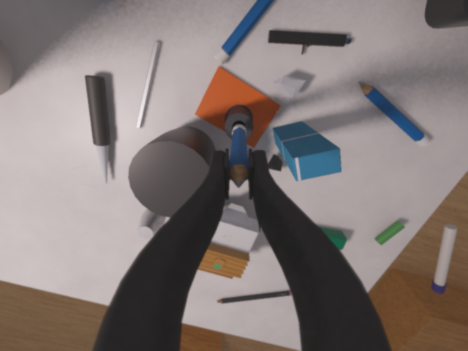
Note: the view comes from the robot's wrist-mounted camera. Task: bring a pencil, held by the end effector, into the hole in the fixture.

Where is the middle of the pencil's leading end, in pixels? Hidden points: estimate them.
[239, 130]

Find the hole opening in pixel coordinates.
[239, 127]

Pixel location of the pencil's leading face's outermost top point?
[239, 125]

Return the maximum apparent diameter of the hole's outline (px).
13 px

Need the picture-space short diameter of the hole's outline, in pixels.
13 px

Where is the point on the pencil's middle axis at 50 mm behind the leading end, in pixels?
[239, 150]

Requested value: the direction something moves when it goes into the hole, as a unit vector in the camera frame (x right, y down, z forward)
[0.02, -0.40, 0.92]

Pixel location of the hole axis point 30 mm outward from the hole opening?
[239, 136]

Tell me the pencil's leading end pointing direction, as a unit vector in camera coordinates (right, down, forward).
[0.02, -0.40, 0.92]

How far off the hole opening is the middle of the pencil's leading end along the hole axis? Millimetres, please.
Hard to tell when looking along the axis: about 0 to 20 mm. A look from the side would settle it.

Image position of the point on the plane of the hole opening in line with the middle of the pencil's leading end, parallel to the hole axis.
[239, 127]

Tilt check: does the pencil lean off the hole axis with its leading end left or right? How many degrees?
0°

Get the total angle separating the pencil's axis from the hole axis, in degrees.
0°
